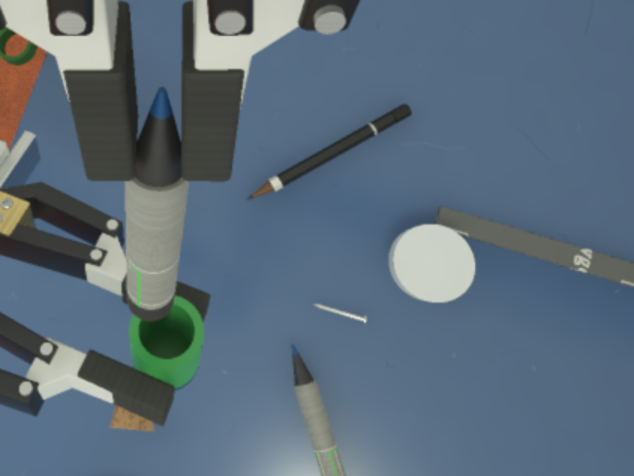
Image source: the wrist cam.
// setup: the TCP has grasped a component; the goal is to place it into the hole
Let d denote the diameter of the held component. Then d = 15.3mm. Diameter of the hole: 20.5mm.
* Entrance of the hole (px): (166, 330)
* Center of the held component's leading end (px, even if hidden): (150, 299)
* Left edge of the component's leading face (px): (129, 299)
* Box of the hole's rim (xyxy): [138, 303, 194, 359]
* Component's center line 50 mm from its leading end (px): (154, 220)
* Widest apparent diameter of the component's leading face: 41 px
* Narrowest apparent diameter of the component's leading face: 38 px
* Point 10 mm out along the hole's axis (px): (166, 320)
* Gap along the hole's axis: 27.6 mm
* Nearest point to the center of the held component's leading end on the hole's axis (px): (167, 300)
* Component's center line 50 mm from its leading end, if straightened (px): (148, 224)
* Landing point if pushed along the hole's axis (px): (151, 329)
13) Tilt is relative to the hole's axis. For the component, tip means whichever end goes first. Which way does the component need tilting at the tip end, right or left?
Right
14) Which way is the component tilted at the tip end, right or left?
Left
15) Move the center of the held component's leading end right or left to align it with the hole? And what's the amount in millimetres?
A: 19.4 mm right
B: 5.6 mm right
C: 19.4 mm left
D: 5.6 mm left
B
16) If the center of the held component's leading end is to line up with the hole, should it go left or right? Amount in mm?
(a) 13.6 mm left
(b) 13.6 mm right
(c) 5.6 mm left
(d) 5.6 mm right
d
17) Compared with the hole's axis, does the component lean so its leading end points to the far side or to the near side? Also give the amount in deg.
Near side, 1°
